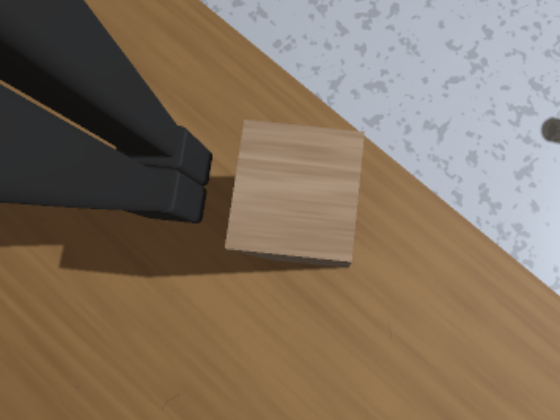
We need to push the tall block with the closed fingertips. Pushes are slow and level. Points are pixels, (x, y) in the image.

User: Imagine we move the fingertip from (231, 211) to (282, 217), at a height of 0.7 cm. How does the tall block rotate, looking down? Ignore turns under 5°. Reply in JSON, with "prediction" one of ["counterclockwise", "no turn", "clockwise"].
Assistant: {"prediction": "no turn"}
